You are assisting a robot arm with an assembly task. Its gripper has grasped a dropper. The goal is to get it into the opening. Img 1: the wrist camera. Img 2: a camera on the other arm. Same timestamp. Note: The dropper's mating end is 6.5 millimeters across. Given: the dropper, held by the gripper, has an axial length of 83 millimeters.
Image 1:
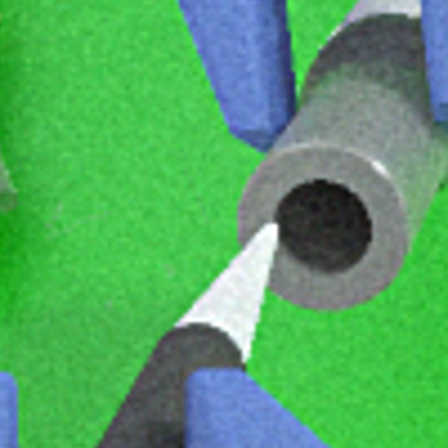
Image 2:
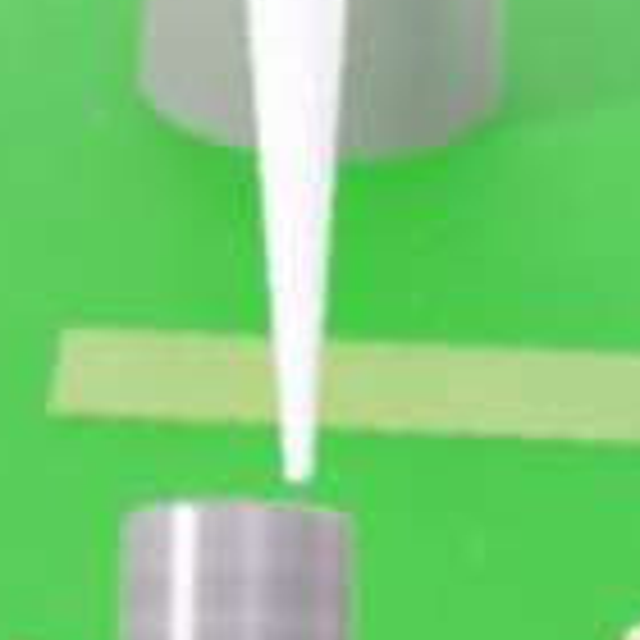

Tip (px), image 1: (270, 230)
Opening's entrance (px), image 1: (322, 228)
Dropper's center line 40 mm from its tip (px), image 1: (184, 394)
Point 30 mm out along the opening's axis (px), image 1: (259, 334)
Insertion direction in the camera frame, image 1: [0.23, -0.21, 0.95]
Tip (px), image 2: (299, 480)
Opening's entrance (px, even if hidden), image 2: (238, 519)
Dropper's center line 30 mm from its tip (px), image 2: (297, 49)
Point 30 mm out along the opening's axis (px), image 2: (247, 84)
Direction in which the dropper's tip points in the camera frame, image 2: [0.00, 0.98, -0.20]
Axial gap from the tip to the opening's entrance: 2.6 mm
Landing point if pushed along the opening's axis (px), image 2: (298, 518)
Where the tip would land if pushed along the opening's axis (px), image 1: (276, 222)

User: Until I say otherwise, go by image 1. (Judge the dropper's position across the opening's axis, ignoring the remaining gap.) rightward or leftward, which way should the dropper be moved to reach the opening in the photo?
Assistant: rightward

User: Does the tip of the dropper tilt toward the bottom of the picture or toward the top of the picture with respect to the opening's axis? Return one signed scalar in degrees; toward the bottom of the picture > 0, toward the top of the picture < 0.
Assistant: -1

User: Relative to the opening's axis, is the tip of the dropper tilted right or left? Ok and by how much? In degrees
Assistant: Left, 1 degree

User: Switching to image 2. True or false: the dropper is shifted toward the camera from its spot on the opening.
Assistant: True

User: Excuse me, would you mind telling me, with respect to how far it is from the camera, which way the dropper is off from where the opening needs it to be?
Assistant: Too near the camera
